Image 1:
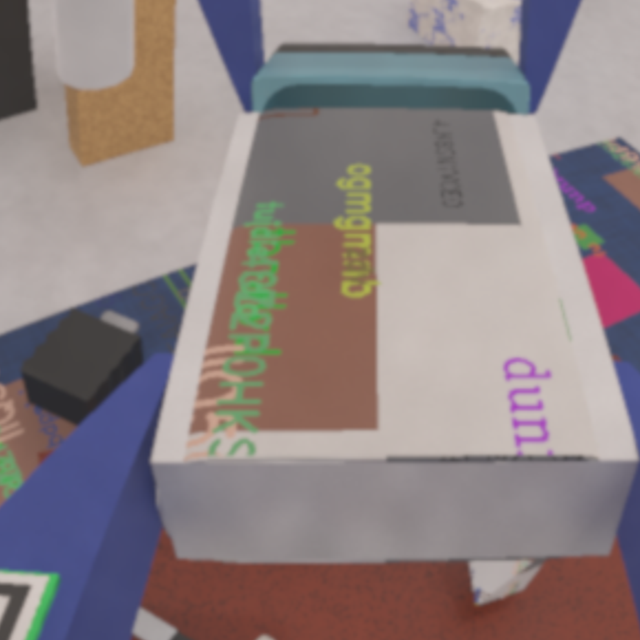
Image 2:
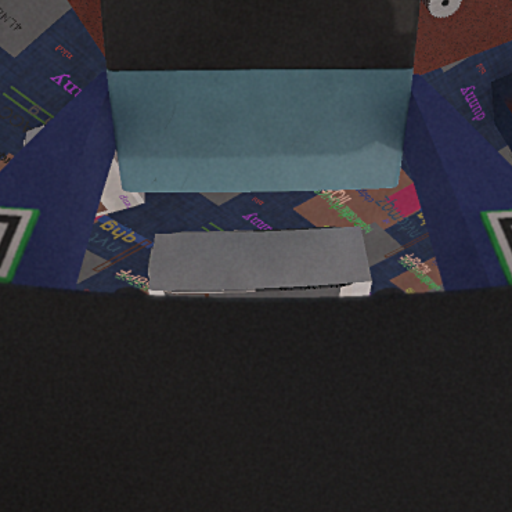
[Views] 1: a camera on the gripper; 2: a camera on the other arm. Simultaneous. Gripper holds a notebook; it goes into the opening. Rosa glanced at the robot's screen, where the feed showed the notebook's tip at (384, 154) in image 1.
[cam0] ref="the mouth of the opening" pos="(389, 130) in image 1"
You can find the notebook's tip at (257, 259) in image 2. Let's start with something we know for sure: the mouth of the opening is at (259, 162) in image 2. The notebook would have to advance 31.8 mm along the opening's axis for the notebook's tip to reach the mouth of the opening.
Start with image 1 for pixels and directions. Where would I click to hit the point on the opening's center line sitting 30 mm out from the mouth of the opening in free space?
(387, 165)
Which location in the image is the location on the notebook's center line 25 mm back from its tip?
(385, 214)
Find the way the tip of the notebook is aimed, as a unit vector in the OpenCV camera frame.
[-0.05, -0.71, 0.71]
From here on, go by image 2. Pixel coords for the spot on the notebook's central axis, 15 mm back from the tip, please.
(258, 287)
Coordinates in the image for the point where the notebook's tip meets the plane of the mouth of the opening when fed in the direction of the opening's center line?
(256, 168)
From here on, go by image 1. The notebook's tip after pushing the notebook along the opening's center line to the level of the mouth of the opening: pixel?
(386, 118)
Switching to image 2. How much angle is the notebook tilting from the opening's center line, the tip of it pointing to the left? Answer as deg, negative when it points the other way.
1
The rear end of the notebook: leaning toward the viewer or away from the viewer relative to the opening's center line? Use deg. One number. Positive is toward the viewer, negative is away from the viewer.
-12
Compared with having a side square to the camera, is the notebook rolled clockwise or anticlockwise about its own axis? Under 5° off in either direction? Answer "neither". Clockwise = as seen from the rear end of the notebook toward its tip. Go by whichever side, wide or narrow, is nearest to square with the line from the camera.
neither
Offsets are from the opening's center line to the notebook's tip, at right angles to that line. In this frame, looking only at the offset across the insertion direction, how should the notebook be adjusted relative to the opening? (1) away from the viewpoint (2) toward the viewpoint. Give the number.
1
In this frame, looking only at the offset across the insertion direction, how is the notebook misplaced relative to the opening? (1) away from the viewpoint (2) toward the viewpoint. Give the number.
2
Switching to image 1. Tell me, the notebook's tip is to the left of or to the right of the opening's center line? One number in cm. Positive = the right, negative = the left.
-0.1
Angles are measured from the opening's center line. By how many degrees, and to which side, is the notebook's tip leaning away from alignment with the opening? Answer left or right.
2 degrees, left
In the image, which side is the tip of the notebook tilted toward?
Left
